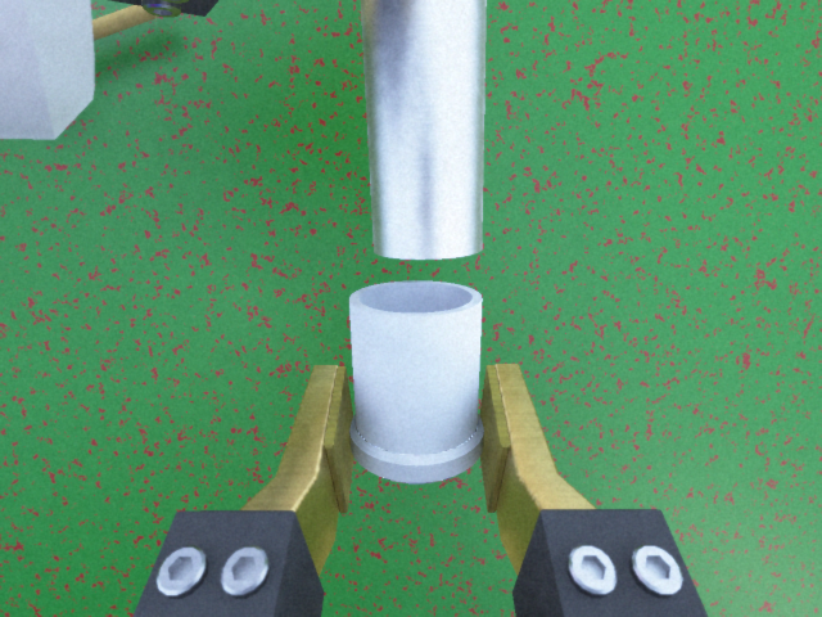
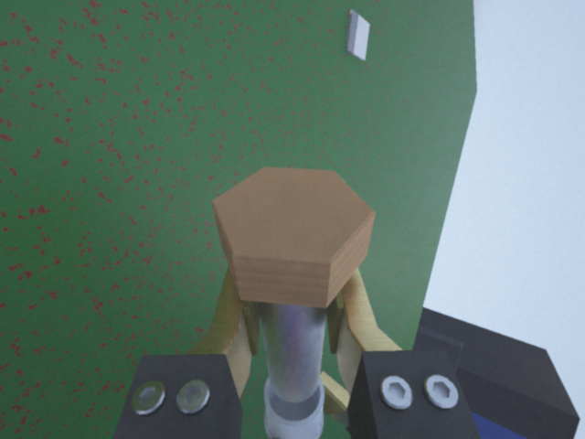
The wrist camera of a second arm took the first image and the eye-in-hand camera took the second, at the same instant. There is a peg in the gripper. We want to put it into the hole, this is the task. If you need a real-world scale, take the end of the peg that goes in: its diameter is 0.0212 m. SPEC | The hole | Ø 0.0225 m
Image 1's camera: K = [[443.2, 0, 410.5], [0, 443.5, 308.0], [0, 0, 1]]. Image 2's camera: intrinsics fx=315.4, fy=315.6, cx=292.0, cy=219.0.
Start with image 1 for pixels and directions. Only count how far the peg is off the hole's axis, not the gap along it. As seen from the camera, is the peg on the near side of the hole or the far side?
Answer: far

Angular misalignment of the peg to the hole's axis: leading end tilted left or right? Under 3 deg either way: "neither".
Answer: neither
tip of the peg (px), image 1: [427, 249]
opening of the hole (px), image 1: [415, 295]
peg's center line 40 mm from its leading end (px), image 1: [423, 15]
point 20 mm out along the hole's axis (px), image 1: [414, 191]
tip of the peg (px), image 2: [294, 375]
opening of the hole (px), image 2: [294, 391]
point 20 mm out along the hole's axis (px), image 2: [294, 370]
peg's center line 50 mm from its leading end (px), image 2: [293, 305]
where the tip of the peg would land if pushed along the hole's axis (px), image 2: [294, 384]
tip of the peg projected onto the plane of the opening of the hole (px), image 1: [427, 293]

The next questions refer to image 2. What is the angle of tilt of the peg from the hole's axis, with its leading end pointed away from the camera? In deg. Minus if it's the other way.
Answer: 1

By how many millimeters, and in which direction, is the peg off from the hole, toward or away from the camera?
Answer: 3.0 mm away from the camera

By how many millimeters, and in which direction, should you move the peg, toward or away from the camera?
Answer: 3.0 mm toward the camera

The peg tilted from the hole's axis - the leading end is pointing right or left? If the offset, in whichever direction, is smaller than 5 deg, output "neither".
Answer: neither
